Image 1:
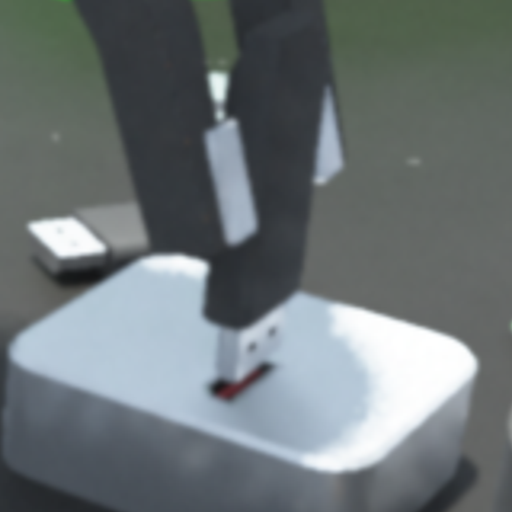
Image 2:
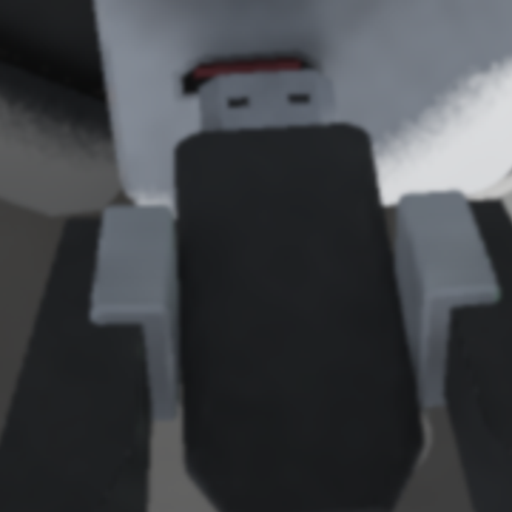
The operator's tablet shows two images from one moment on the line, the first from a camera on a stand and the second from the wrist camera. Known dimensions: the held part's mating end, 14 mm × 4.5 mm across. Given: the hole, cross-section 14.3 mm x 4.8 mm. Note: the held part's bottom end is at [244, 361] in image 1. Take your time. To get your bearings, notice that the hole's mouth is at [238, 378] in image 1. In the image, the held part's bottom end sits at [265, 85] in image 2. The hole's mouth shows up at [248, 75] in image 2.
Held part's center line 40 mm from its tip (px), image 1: [276, 90]
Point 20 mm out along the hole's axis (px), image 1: [254, 248]
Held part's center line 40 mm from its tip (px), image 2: [302, 428]
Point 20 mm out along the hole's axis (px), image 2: [265, 224]
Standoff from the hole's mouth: 2.0 mm
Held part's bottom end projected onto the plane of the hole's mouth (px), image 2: [264, 72]
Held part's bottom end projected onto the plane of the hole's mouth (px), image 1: [243, 374]
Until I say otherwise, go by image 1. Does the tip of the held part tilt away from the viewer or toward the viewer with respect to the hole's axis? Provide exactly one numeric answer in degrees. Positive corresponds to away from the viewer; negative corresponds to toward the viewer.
1
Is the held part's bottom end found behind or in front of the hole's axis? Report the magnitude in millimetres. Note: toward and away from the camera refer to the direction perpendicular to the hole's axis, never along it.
Behind, 1.6 mm
